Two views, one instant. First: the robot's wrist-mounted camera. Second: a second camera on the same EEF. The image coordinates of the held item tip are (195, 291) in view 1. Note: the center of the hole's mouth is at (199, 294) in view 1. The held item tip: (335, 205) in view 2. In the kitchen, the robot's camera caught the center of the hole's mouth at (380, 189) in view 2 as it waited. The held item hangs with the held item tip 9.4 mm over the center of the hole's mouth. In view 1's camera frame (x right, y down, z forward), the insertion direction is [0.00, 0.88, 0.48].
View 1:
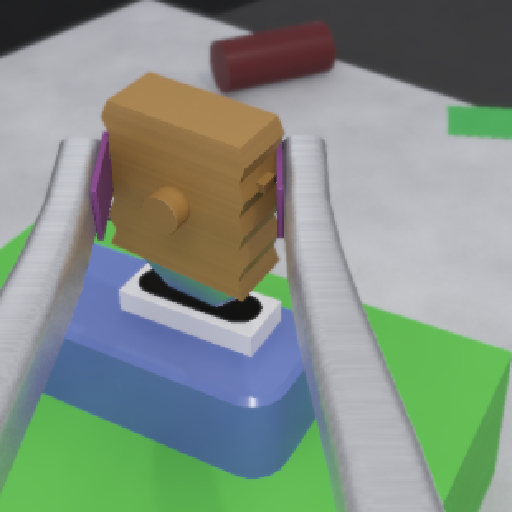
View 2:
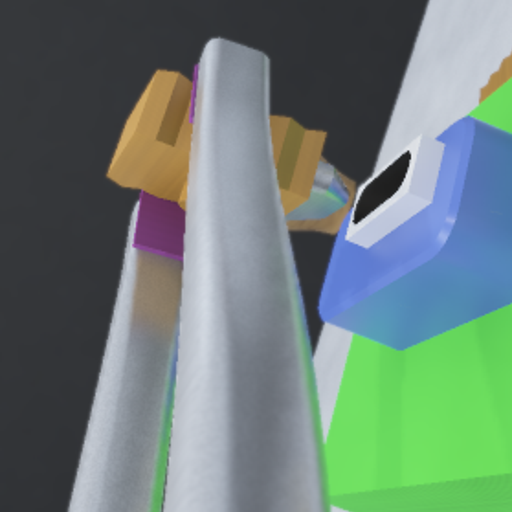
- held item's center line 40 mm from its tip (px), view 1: (191, 114)
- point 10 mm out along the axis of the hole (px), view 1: (197, 254)
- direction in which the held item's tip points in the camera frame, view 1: [-0.03, 0.85, 0.53]
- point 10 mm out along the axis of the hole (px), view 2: (335, 170)
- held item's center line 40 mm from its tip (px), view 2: (137, 128)
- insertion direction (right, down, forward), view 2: [0.91, 0.38, 0.13]
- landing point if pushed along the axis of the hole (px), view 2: (380, 223)
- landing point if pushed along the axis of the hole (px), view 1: (197, 329)
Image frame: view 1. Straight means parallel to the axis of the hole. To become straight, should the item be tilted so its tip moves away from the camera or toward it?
It should be tilted so its tip moves toward the camera.
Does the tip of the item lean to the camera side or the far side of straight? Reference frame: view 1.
It leans to the far side, by 4°.
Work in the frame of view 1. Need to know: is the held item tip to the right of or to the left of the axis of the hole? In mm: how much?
left, 0.7 mm
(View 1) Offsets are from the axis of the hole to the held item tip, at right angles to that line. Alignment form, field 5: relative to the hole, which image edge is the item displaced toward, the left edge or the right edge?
Left edge
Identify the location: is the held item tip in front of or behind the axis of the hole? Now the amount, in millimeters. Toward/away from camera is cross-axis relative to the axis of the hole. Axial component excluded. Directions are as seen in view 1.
in front, 10.8 mm
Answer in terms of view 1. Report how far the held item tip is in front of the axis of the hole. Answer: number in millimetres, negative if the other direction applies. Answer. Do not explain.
10.8
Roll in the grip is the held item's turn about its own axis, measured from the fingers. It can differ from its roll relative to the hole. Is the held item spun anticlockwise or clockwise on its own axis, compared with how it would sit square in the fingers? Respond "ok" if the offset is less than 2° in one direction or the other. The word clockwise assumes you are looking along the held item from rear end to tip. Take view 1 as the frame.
clockwise
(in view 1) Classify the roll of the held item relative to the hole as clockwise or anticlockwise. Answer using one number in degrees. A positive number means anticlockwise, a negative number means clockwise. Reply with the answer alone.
-3
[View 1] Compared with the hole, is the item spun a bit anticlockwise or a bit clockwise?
clockwise
